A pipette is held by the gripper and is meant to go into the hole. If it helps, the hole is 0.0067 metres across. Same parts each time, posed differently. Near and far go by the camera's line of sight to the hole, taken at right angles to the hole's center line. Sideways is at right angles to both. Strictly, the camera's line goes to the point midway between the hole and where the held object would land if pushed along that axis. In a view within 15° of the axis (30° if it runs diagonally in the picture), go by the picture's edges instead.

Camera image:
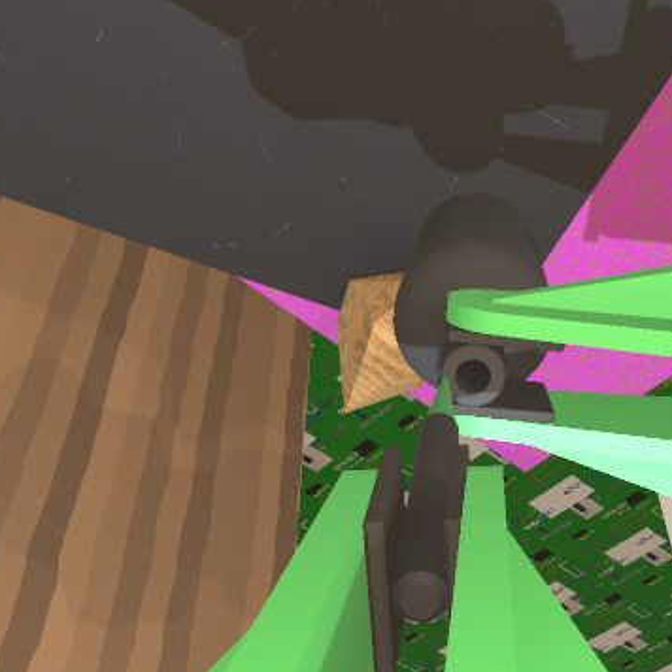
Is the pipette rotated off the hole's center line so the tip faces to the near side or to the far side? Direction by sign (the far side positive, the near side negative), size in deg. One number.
0.0
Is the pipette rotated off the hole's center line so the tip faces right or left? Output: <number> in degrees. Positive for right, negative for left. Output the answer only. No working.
0.0
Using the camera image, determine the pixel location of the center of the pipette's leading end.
[445, 379]
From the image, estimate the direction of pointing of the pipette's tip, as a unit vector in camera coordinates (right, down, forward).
[-0.05, -0.31, 0.95]

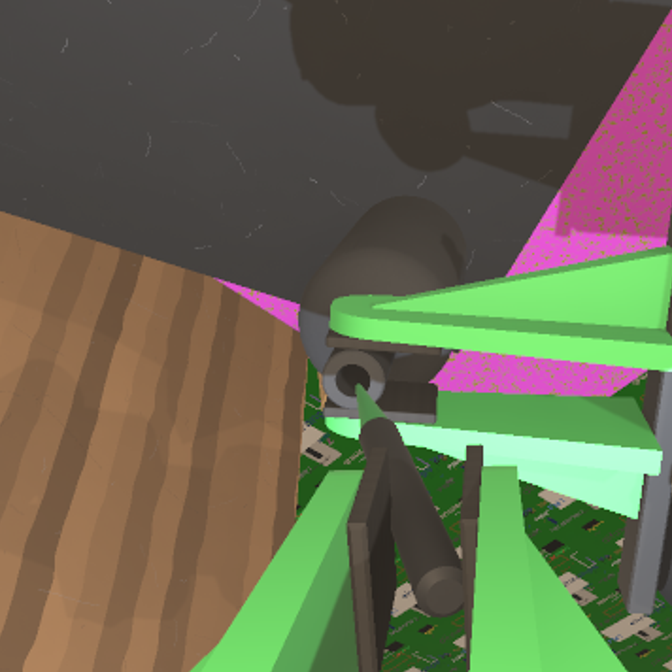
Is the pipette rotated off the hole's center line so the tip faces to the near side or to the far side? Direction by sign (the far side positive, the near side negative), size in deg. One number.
7.1
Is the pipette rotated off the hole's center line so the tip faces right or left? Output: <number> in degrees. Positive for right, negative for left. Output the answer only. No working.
-12.6
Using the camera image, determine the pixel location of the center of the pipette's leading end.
[358, 386]
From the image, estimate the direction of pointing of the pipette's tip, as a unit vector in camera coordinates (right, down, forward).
[-0.28, -0.29, 0.92]
